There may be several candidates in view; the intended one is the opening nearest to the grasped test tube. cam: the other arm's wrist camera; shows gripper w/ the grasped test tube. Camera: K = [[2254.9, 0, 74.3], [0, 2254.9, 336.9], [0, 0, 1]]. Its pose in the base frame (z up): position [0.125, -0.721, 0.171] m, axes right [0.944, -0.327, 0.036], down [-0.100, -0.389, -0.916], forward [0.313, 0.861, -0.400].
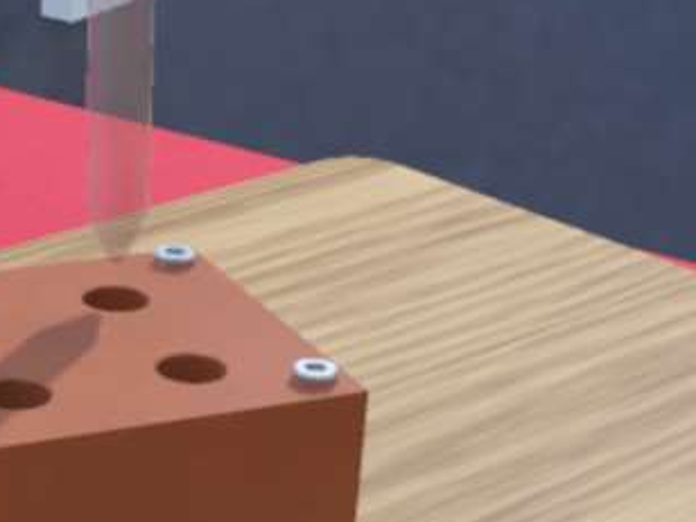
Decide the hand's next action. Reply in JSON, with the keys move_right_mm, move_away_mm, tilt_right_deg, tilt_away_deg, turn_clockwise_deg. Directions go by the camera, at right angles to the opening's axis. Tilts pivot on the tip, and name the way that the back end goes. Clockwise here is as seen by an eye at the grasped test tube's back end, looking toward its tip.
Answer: {"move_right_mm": 0.2, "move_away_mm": 0.0, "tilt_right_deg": 1, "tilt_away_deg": 1, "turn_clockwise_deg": 0}
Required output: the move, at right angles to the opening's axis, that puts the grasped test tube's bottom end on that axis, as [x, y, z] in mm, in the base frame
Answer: [0.1, -0.1, 0.0]
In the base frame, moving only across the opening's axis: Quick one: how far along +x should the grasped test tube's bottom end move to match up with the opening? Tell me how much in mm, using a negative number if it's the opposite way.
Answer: 0
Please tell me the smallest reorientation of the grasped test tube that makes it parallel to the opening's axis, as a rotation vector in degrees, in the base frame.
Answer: [-1, 2, 0]
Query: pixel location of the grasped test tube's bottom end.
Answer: (116, 260)
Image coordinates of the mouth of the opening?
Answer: (115, 298)
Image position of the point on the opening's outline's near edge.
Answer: (114, 311)
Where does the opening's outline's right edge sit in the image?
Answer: (148, 300)
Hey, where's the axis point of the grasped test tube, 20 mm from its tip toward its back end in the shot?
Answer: (118, 132)
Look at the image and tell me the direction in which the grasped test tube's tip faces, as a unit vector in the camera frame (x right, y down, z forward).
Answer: [-0.01, 0.91, 0.42]
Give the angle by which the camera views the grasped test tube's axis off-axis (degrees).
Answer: 67
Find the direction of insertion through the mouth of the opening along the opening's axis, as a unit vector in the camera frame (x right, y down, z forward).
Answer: [-0.04, 0.92, 0.40]
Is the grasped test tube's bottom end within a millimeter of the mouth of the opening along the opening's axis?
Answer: No
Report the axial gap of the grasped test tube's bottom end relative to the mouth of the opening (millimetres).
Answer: 6
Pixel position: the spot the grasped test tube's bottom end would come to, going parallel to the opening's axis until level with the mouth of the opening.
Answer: (114, 298)
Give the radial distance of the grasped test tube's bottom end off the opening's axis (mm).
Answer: 0
